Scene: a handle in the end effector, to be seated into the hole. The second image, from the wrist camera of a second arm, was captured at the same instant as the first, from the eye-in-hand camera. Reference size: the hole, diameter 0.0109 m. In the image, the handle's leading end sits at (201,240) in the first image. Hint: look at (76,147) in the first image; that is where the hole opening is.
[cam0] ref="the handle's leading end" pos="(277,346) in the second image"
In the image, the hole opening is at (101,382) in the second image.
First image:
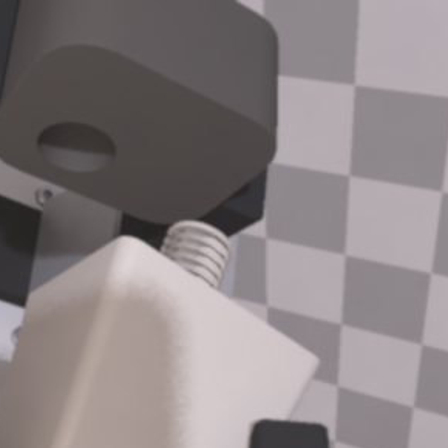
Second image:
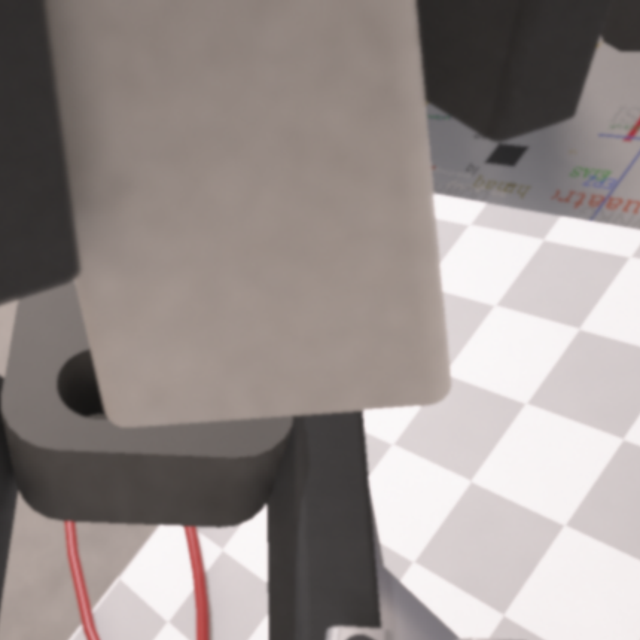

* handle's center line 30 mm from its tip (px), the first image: (128,424)
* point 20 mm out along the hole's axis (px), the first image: (61,276)
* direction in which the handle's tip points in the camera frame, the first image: [0.33, -0.87, 0.35]
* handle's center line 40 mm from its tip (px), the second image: (235,82)
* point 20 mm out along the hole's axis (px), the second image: (98,268)
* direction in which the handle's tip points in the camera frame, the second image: [0.19, 0.47, 0.86]
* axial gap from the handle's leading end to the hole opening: 7.4 mm
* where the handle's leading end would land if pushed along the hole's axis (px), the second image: (268,383)
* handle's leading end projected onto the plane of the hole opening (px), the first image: (203,197)
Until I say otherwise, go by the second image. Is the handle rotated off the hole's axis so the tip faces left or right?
right
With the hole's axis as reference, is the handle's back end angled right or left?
left
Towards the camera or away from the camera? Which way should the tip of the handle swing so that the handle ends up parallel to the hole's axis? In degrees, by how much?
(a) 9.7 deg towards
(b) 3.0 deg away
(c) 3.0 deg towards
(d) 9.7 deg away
a
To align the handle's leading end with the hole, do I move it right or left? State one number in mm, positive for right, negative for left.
-20.4
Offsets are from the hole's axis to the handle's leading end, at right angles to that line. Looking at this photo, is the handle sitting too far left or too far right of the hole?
It's sitting too far right.
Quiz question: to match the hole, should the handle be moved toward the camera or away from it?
Toward it
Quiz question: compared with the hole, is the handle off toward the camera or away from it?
Away from it
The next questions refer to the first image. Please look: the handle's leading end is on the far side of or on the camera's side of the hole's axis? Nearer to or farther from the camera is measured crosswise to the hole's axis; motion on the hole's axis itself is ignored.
far side
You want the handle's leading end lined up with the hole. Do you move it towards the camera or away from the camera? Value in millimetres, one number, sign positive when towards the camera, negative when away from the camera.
+8.9
